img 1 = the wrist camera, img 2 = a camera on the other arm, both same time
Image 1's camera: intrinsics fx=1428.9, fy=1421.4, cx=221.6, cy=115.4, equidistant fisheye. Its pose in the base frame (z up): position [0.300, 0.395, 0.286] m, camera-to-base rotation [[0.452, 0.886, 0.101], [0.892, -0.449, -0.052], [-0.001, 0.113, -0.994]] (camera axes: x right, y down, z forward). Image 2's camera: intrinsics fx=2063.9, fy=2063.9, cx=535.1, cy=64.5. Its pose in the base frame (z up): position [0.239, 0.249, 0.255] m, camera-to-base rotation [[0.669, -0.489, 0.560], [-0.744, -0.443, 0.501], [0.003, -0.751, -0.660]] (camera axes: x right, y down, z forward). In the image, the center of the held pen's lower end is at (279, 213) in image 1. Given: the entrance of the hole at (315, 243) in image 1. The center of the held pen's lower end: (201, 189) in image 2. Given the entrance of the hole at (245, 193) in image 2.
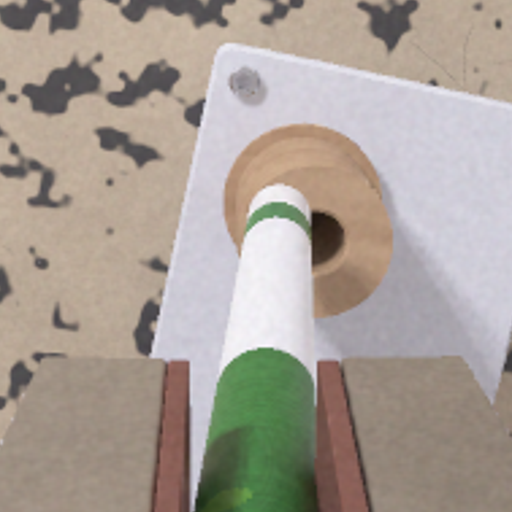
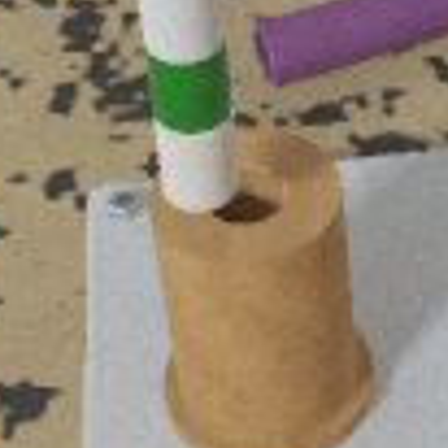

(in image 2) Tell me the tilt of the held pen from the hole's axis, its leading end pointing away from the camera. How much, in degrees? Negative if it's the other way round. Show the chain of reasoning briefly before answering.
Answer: If it were straight, the held pen would be seen about 46° from end-on
It's seen about 43° from end-on
Its tail end leans 46 - 43 = 3° nearer to the camera, so its leading end points further from the camera
Final answer: 3
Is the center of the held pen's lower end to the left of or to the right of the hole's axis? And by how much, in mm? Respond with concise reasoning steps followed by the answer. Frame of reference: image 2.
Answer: Leading end at (201, 189), hole at (245, 193)
Gap along the axis ≈ 7.8 mm
Pushed straight in, it lands at (208, 238)
Its miss has a component of 42.4 px to the left
Scale that way ≈ 8.83 px/mm
Offset = 42.4 / 8.83 = 4.8 mm
Final answer: left, 4.8 mm
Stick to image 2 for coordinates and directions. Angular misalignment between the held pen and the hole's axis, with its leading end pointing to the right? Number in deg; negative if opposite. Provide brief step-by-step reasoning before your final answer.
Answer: Leading end at (201, 189)
20 mm back along its center line: (187, 58)
If it were straight, that would be at (181, 53)
The difference has a component of 4.8 px to the right
At about 9.72 px/mm, that's 4.8 / 9.72 = 0.5 mm
Its tail end leans asin(0.5 / 20) = 1° that way, so its leading end points to the left
Final answer: -1
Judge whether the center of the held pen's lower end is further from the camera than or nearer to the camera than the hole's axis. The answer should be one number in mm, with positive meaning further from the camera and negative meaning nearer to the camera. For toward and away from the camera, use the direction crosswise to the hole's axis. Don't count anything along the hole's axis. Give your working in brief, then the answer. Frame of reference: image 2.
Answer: Image 2: leading end at (201, 189), hole at (245, 193)
Image 1: leading end at (279, 213), hole at (315, 243)
Let g be the gap along the axis, d the offset away from image 2's camera, and s the offset to the right in image 2
s ≈ -4.8 mm
In image 2 it looks 1.1 mm out along the axis: 0.72 g + 0.7 d + 0.01 s = 1.1
In image 1 it looks -3.4 mm across the axis (right is positive): 0.89 d - 0.46 s = -3.4
Solving: g = 7.7 mm, d = -6.3 mm
Final answer: -6.3
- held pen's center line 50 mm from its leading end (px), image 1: (272, 308)
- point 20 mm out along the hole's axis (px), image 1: (325, 273)
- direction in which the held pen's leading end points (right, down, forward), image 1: [0.05, -0.13, 0.99]
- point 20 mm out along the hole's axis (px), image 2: (229, 63)
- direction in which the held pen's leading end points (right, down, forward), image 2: [-0.04, 0.72, 0.69]
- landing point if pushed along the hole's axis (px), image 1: (277, 203)
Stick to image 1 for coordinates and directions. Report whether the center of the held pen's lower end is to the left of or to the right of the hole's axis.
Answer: left
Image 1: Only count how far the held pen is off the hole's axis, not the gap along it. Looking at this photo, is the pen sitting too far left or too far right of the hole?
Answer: It's sitting too far left.
